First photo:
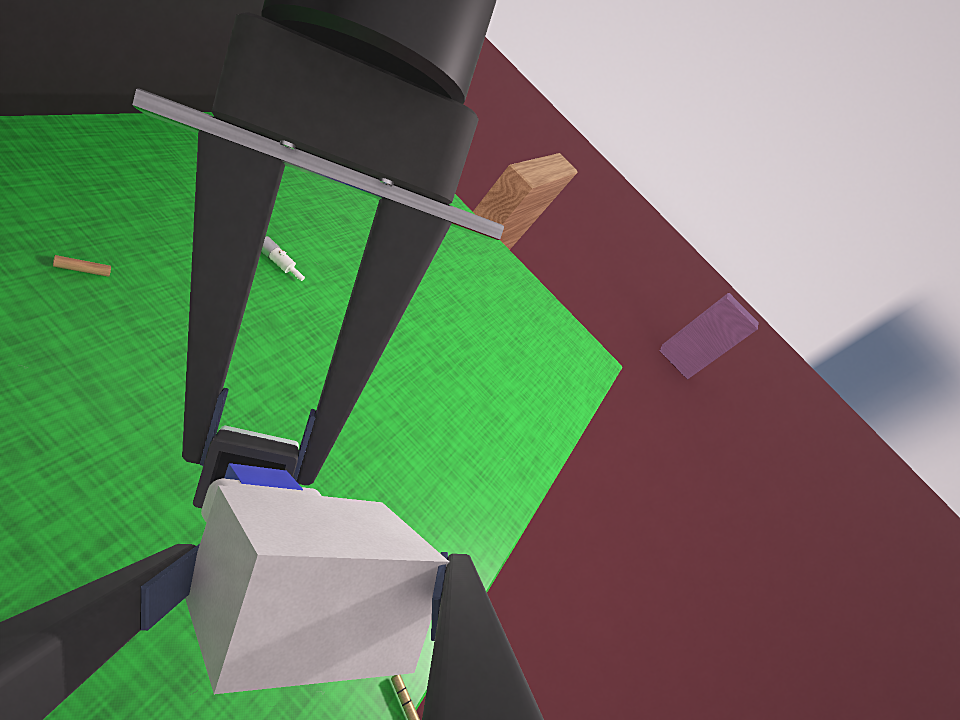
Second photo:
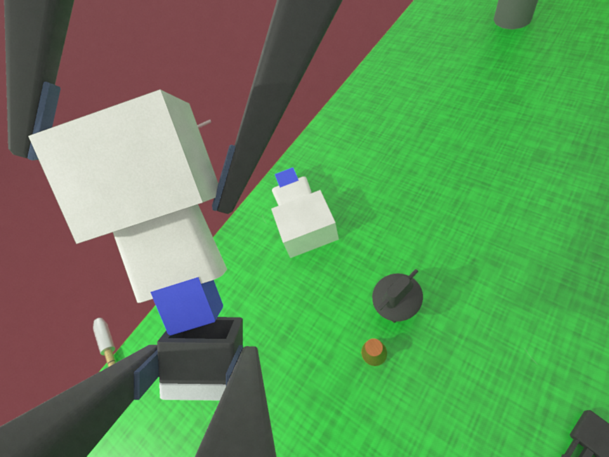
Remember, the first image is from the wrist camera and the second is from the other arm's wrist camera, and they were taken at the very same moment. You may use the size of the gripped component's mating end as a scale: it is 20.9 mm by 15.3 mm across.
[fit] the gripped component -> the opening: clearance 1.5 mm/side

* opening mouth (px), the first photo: (246, 481)
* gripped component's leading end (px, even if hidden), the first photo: (251, 486)
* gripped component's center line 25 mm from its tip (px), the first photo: (270, 513)
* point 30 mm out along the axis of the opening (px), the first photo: (236, 509)
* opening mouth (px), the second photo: (203, 328)
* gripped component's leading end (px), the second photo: (197, 321)
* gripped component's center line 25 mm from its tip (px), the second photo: (176, 268)
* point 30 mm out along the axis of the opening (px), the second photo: (200, 262)
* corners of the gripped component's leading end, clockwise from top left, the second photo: (182, 320), (222, 307), (214, 321), (170, 335)
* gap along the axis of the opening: 3 mm
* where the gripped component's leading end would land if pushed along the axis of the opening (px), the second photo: (197, 328)
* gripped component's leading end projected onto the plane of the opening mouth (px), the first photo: (252, 483)

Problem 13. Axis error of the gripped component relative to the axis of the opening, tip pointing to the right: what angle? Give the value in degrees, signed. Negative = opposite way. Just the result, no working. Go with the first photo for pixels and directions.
-19

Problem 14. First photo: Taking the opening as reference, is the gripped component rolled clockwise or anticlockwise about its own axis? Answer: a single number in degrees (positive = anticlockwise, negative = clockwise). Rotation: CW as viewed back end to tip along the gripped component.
-1

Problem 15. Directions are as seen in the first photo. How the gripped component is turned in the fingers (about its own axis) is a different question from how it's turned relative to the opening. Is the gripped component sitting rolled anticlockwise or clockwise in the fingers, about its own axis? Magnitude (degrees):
19° clockwise

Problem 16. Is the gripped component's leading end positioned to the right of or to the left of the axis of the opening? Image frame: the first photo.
right

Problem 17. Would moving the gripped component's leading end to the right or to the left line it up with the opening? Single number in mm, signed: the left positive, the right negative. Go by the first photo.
2
